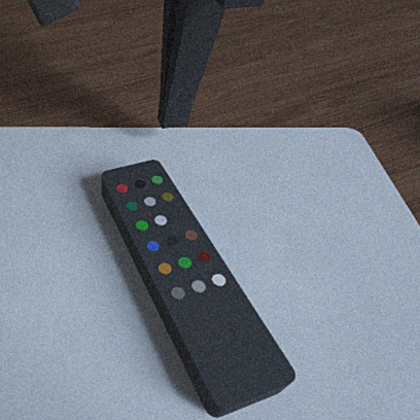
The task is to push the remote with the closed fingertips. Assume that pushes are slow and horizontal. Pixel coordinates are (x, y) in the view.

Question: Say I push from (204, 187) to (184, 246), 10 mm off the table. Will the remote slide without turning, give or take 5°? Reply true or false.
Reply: false
